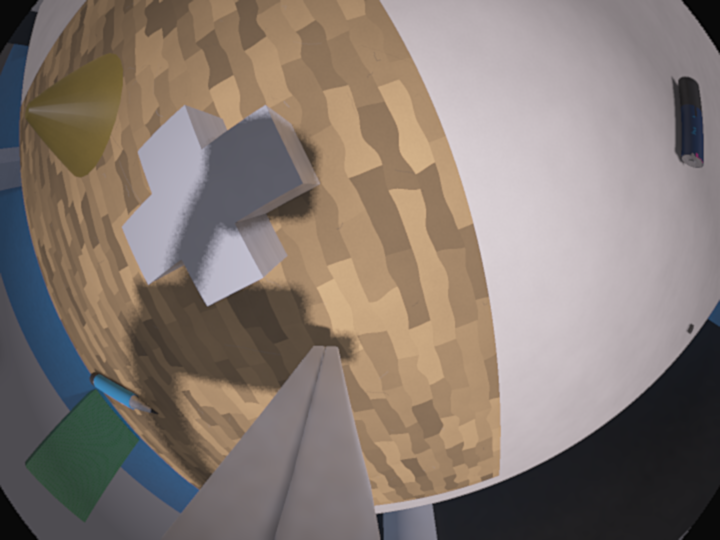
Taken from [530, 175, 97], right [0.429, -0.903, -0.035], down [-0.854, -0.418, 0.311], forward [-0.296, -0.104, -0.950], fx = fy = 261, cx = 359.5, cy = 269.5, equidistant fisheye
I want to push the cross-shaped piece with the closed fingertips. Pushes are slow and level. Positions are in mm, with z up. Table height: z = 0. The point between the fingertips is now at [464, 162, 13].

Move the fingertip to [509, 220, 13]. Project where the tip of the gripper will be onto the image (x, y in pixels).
[227, 195]

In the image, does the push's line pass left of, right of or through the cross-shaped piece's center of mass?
Right of it

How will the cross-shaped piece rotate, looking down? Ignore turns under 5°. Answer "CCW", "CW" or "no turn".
CCW
